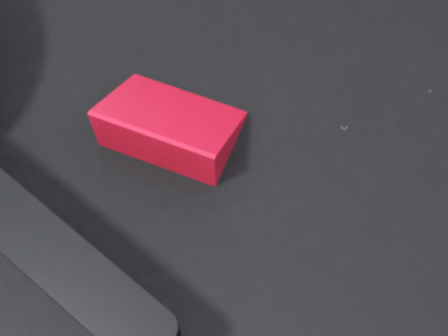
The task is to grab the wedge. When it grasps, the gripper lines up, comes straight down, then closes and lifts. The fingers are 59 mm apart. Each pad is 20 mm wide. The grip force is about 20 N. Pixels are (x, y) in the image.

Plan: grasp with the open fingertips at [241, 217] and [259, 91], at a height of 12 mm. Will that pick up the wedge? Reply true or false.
false
